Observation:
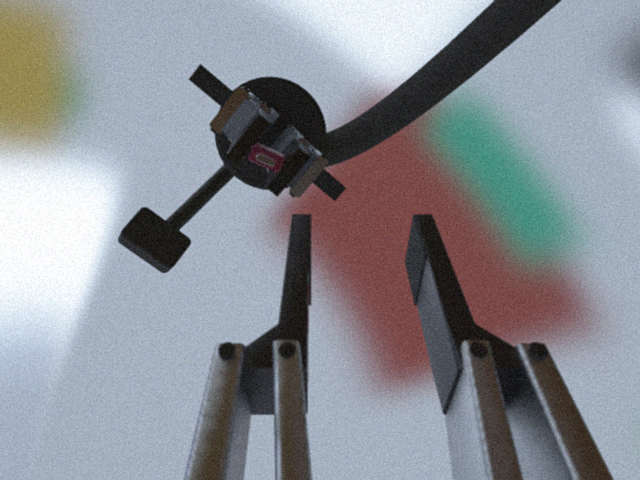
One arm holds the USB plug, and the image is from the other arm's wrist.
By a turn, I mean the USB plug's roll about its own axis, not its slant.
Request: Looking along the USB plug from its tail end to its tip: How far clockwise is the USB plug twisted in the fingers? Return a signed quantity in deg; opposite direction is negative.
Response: 16
